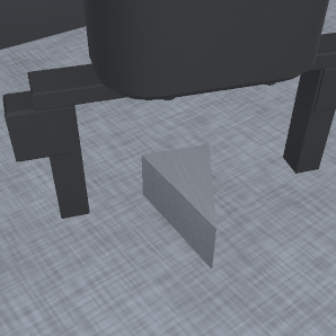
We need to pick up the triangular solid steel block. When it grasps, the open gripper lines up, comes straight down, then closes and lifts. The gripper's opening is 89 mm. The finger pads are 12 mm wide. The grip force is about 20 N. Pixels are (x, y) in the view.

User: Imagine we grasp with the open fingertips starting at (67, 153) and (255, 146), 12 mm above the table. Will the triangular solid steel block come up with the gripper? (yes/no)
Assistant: no
